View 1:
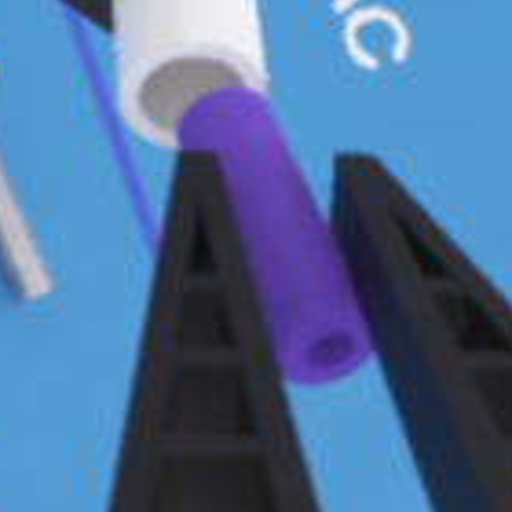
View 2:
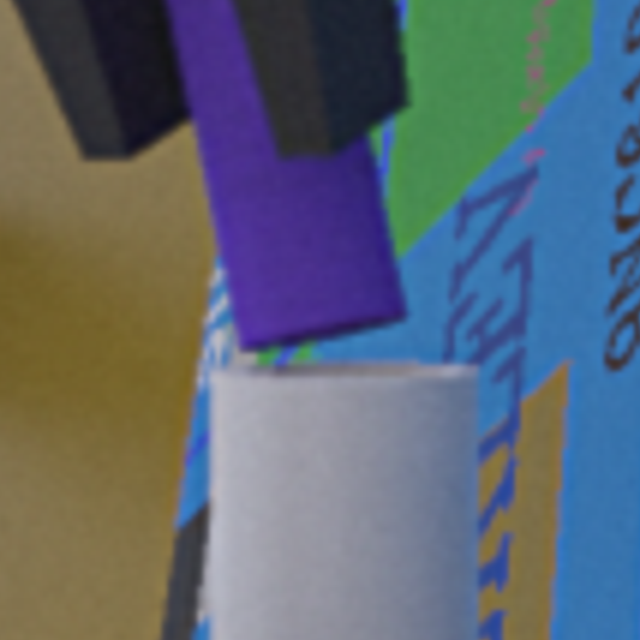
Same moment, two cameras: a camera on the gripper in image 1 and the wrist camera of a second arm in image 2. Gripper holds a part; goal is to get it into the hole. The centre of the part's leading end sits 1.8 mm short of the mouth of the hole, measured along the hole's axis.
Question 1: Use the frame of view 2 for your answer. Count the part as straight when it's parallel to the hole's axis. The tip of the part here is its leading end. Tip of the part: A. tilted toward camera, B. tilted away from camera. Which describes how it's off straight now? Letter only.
A

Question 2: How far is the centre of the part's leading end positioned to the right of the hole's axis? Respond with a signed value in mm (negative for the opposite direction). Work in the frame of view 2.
-1.1

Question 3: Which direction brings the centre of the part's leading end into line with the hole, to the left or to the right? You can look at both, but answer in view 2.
right

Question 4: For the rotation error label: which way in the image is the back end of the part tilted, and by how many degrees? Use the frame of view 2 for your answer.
Left, 11.2°

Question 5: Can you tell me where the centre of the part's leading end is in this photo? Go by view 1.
[222, 122]

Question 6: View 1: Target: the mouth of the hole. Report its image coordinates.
[192, 96]

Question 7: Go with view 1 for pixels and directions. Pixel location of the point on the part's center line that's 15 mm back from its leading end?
[273, 232]

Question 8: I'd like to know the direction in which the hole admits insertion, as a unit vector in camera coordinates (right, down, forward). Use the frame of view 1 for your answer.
[-0.01, -0.65, 0.76]

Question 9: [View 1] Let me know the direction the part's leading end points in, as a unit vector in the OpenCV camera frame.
[-0.25, -0.63, 0.74]

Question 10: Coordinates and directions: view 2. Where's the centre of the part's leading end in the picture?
[323, 334]

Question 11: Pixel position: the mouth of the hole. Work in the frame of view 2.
[344, 370]

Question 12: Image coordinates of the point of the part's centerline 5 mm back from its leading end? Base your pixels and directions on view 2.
[305, 246]

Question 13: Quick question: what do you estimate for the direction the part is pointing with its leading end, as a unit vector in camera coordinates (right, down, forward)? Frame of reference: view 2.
[0.18, 0.98, -0.10]

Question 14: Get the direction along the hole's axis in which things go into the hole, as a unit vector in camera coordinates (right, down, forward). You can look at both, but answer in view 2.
[0.01, 1.00, 0.07]

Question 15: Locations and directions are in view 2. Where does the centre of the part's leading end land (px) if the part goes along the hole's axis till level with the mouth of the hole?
[323, 366]

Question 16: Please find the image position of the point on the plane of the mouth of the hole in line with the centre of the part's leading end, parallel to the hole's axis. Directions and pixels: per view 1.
[221, 110]

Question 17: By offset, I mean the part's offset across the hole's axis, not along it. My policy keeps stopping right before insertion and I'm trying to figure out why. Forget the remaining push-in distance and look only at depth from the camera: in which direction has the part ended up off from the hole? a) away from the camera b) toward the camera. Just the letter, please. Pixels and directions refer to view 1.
a

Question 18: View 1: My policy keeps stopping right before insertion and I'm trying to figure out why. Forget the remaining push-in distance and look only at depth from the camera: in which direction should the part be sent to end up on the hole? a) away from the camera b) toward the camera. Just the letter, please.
b
